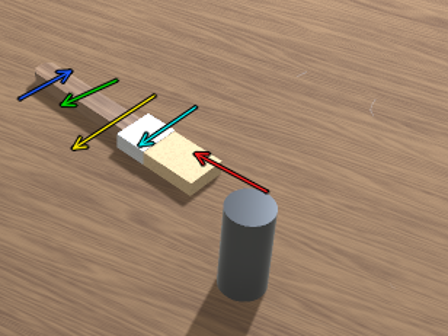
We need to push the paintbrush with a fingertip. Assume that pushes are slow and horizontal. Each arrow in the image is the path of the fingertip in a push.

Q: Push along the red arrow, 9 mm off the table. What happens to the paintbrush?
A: It slides along with almost no turn.
